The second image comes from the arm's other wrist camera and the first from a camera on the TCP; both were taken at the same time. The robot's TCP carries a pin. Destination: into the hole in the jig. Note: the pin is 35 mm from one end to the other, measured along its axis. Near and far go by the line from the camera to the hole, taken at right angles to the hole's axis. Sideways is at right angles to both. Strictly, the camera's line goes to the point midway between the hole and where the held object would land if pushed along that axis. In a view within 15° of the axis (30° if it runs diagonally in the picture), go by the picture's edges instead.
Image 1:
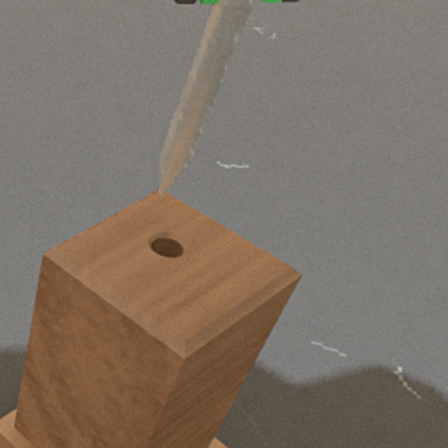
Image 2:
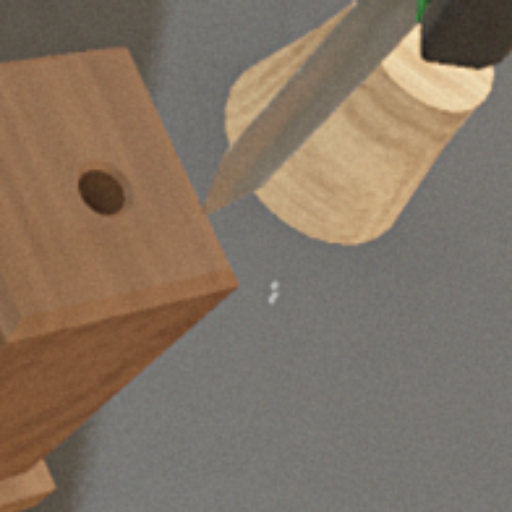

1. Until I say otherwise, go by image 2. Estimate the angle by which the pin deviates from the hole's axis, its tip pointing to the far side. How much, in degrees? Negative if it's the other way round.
3
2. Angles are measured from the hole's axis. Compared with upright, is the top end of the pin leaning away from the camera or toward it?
toward
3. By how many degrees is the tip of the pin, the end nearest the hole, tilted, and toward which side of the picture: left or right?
2° to the right
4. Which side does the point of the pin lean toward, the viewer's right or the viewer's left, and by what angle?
The viewer's right, 2°
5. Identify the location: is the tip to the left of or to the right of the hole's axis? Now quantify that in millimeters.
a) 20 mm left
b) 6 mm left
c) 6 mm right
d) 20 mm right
c
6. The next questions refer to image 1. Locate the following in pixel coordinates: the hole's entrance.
[168, 244]
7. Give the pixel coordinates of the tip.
[161, 193]
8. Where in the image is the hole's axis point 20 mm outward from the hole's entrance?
[224, 77]
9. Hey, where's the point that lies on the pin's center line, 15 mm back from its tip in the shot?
[206, 75]
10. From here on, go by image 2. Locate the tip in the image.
[205, 211]
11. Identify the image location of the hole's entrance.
[104, 188]
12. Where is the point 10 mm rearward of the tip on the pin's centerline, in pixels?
[289, 119]
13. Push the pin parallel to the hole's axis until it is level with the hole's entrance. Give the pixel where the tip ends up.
[187, 229]
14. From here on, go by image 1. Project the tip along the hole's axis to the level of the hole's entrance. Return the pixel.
[156, 208]
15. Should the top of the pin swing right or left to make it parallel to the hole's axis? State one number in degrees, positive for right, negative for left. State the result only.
-3
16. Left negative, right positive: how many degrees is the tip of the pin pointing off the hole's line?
-3°
